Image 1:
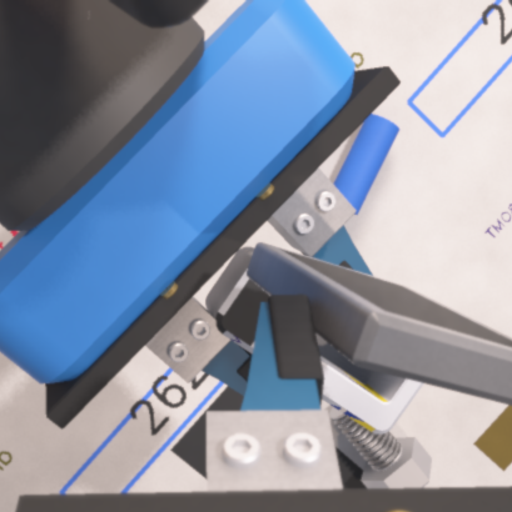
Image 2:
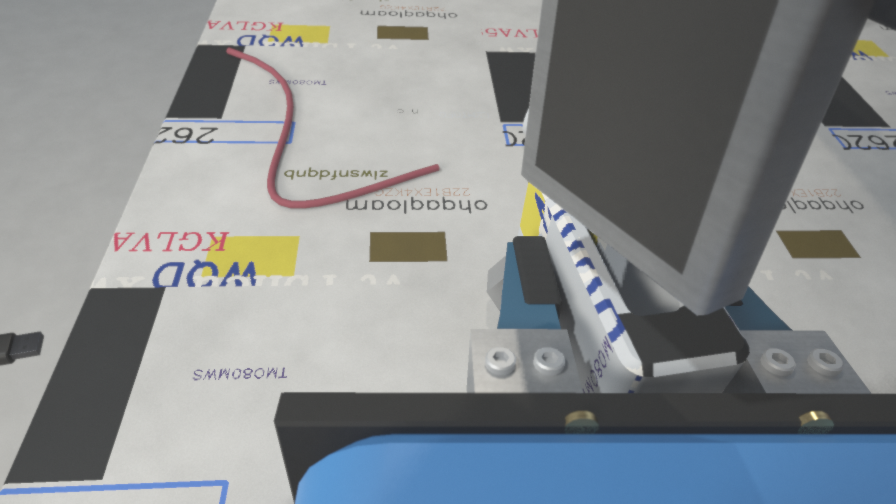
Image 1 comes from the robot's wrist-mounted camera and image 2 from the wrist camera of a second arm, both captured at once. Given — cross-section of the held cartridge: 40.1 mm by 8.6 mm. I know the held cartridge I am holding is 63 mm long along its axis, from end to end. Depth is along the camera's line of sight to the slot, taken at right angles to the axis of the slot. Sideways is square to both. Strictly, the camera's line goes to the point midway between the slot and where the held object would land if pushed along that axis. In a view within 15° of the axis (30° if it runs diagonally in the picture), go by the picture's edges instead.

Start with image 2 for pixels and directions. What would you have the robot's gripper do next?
Swing the held cartridge's tail end 4.9 degrees right and 8.1 degrees to the near side, pivoting on its tip. Twist it 17.2 degrees clockwise, as seen from its tail end. Move the held cartridge 22.3 mm to the far side. Then guide it straight in.

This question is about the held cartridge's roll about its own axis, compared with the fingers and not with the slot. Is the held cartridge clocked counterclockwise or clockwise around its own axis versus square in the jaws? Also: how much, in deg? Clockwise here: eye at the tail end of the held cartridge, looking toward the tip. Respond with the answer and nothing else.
clockwise, 18.2 degrees

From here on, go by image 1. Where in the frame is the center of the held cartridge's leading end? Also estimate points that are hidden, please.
(327, 280)

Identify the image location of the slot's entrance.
(338, 349)

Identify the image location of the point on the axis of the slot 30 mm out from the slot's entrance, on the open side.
(373, 378)

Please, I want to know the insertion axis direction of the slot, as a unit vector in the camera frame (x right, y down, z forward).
[-0.14, -0.17, 0.98]

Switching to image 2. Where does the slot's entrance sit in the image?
(613, 230)

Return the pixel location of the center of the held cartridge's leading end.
(614, 234)

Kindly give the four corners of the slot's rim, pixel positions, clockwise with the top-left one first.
(557, 167), (598, 164), (684, 308), (632, 314)

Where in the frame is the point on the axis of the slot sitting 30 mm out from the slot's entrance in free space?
(661, 97)

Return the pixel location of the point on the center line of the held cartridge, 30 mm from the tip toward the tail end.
(665, 30)

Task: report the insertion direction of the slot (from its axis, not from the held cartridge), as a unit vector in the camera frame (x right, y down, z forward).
[-0.06, 0.69, 0.72]

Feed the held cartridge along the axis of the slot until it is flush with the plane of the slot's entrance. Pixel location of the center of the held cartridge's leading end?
(587, 309)

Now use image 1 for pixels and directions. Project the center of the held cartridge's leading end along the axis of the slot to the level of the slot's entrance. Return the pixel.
(310, 272)
